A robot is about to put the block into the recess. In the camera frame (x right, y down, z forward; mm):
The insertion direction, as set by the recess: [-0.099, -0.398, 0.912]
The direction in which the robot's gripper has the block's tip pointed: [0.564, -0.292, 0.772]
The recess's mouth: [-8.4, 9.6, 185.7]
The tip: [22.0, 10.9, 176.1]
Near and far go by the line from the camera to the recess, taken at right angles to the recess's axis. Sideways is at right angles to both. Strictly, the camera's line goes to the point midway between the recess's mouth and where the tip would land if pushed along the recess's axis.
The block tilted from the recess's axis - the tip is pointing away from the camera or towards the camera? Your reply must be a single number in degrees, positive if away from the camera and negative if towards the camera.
15
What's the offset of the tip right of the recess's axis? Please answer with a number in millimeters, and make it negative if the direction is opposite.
29.0
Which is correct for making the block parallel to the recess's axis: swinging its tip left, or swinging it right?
Left
